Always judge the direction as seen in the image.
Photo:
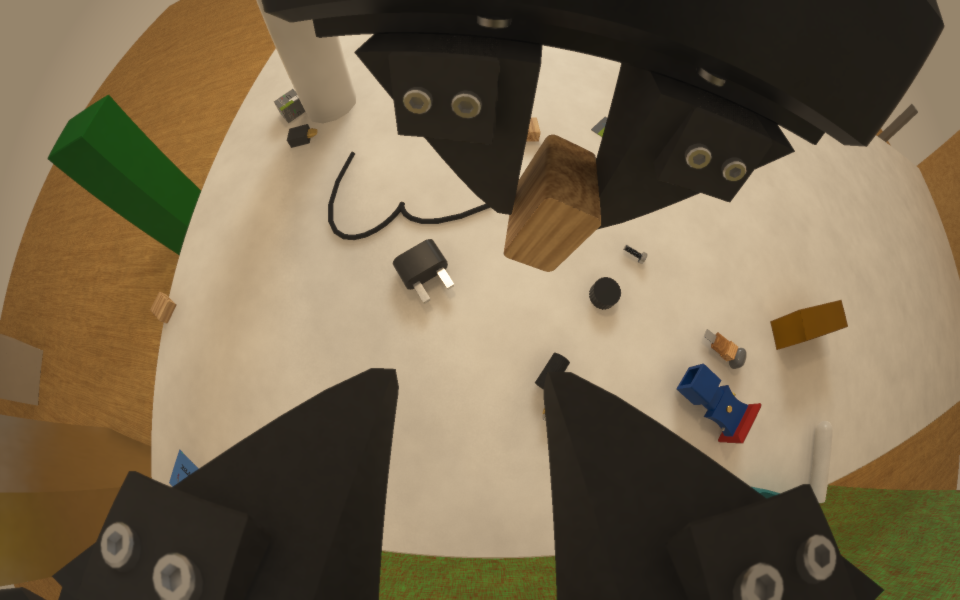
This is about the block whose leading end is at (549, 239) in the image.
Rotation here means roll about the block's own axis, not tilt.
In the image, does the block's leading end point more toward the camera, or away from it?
toward
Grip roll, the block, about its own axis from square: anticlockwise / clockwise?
clockwise
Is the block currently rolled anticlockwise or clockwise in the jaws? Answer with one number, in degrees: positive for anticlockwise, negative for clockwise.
-17
